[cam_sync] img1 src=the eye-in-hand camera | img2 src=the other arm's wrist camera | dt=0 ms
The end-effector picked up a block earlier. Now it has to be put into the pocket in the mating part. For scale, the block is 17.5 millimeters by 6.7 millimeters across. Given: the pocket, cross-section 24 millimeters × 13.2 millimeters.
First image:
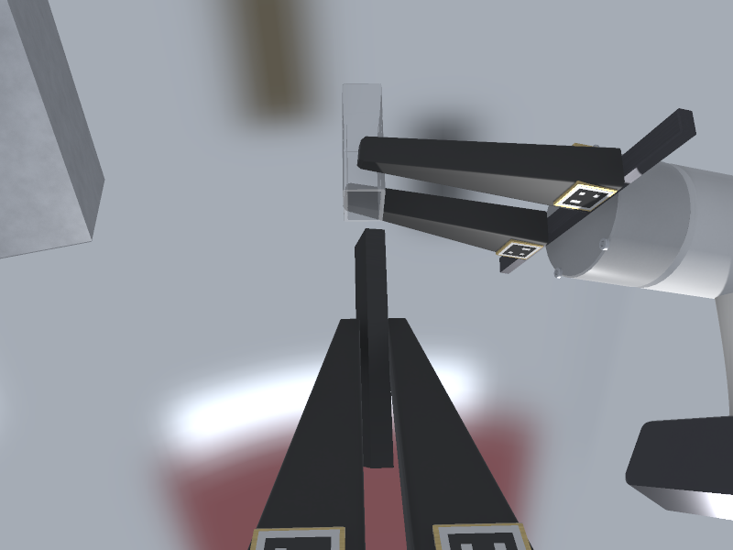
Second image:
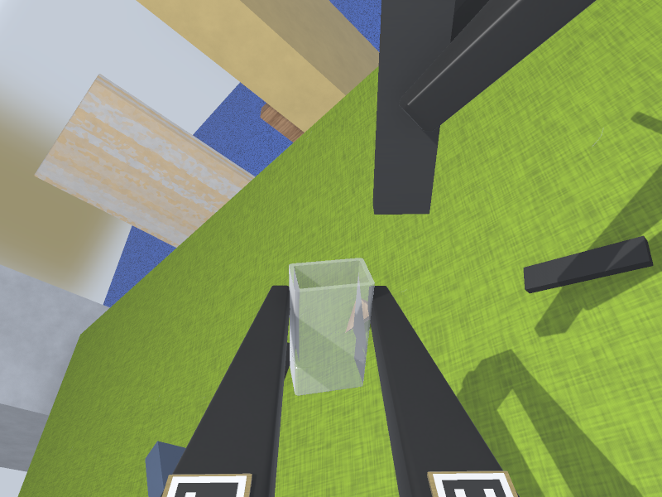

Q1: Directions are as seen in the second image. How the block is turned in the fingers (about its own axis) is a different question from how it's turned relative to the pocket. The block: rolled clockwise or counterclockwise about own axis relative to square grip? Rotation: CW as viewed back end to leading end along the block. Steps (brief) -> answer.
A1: Across its leading end, its midline runs from [373, 209] to [427, 209]
Square in the fingers, that would run from [374, 212] to [426, 206]
So it's rolled about 12° clockwise
Answer: Clockwise
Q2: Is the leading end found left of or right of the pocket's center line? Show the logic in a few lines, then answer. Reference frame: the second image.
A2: Leading end at [400, 209], pocket at [330, 273]
Gap along the axis ≈ 24.2 mm
Pushed straight in, it lands at [392, 270]
Its miss has a component of 60.6 px right
Scale that way ≈ 2.88 px/mm
Offset = 60.6 / 2.88 = 21.0 mm
Answer: Right
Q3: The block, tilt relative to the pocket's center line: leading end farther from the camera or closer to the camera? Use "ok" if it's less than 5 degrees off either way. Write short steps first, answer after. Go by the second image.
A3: If it were straight, the block would be seen about 63° from end-on
It's seen about 61° from end-on
Its back end leans 63 - 61 = 2° closer to the camera, so its leading end points farther from the camera
Answer: ok
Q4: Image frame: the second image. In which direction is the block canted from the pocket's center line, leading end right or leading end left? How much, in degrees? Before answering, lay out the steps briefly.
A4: Leading end at [400, 209]
50 mm back along its center line: [414, 42]
If it were straight, that would be at [423, 42]
The difference has a component of 9.7 px left
At about 3.81 px/mm, that's 9.7 / 3.81 = 2.5 mm
Its back end leans asin(2.5 / 50) = 3° that way, so its leading end points right
Answer: Right, 3 degrees
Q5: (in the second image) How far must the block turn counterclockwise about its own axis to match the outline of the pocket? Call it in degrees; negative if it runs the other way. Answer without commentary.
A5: 12
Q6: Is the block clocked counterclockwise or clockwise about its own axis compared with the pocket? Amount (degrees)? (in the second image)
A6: Clockwise, 12 degrees
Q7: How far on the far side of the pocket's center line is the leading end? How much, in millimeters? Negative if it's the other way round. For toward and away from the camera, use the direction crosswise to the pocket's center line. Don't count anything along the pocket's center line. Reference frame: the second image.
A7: 5.7
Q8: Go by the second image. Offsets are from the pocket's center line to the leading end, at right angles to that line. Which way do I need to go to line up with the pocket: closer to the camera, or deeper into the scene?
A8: Closer to the camera.
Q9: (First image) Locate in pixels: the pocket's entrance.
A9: [363, 206]
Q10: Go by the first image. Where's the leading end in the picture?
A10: [369, 238]
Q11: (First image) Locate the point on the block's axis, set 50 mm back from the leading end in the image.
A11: [373, 383]
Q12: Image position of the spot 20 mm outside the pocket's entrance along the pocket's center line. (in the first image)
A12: [364, 251]
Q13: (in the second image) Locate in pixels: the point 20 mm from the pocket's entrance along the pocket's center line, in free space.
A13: [333, 223]
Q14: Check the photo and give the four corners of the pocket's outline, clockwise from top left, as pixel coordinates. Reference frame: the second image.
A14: [293, 266], [359, 260], [369, 282], [299, 288]
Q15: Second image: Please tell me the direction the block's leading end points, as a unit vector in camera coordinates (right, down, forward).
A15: [0.01, 0.83, 0.55]
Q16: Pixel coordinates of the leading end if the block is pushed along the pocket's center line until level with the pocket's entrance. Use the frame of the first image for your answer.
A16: [367, 178]
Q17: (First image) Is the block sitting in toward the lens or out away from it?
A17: in
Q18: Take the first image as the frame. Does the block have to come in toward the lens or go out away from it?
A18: out
